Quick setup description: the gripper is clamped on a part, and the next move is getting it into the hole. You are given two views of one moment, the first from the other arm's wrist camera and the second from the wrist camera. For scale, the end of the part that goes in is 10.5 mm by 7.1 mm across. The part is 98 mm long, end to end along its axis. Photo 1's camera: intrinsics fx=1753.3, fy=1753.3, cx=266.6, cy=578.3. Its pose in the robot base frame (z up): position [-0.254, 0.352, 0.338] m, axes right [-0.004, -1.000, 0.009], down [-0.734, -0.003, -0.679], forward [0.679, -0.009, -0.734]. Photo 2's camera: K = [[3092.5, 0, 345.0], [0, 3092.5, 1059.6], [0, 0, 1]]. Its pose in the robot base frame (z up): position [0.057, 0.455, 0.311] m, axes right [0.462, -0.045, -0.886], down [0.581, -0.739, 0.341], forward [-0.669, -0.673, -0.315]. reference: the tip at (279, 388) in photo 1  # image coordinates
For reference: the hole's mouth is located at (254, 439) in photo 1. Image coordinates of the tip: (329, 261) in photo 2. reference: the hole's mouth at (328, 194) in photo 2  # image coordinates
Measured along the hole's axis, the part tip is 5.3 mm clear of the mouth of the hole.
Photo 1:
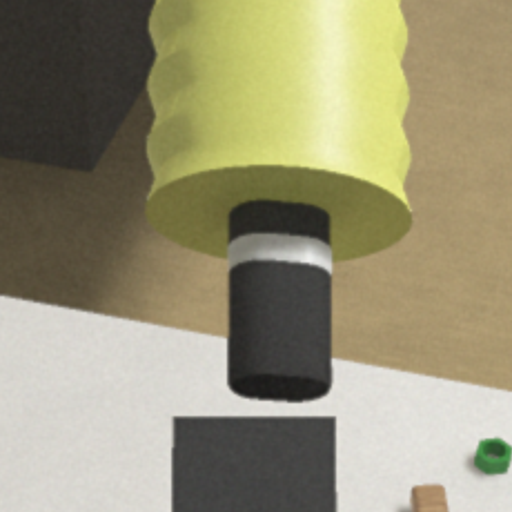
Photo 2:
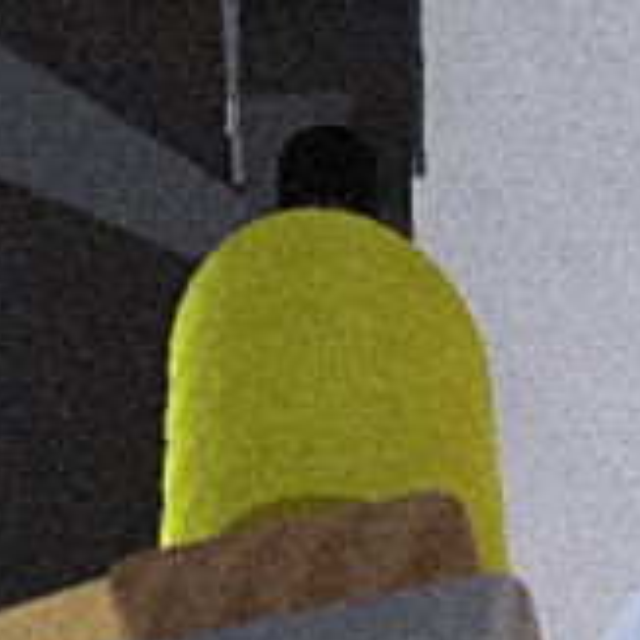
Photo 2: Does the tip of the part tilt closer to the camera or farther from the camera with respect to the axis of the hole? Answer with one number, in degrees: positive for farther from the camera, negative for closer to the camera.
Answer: 0
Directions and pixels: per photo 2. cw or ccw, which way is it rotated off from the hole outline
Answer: ccw
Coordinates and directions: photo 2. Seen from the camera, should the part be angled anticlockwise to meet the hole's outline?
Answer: No
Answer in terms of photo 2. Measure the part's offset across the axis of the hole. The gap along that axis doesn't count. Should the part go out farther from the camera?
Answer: No
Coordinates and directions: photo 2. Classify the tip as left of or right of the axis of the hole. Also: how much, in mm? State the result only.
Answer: Left, 0.1 mm
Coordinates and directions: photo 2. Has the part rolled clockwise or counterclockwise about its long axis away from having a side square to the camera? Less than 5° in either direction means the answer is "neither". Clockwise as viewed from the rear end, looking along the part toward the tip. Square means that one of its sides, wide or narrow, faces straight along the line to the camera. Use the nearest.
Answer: Counterclockwise
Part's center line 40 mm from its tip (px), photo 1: (279, 33)
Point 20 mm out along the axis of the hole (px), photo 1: (254, 253)
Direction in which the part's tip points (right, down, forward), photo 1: [0.00, 0.96, -0.28]
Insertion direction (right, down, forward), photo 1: [0.00, 0.96, -0.28]
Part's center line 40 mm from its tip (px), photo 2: (337, 575)
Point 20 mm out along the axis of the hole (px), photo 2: (332, 333)
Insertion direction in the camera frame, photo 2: [-0.02, -0.67, 0.74]
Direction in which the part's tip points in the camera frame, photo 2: [-0.02, -0.67, 0.74]
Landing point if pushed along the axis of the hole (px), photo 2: (328, 226)
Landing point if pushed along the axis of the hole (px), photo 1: (279, 438)
